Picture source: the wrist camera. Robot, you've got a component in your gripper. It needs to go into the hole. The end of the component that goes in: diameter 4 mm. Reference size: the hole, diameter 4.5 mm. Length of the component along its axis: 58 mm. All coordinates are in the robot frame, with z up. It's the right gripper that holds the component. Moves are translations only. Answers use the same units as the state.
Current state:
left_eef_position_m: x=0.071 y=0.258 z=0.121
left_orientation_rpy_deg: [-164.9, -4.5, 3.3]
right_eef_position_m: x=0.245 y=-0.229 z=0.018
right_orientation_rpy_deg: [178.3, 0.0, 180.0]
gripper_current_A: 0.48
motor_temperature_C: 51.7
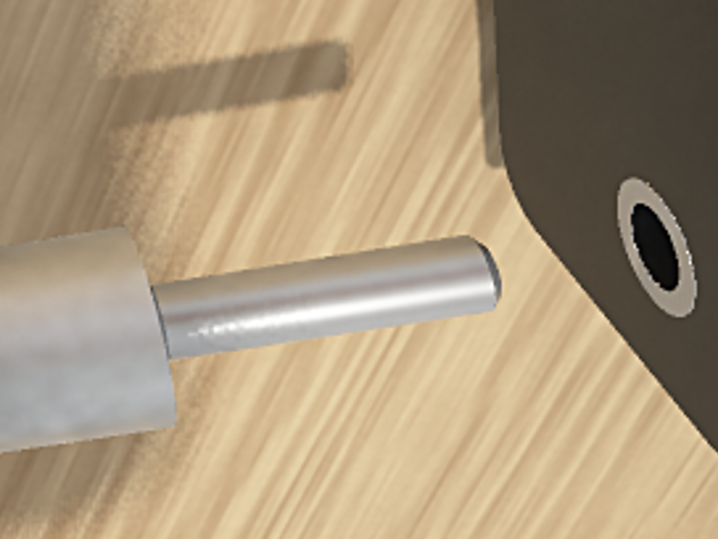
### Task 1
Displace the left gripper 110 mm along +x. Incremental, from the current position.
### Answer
x=0.110 y=0.000 z=0.000

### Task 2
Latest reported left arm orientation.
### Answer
[-164.9, -4.5, 3.3]
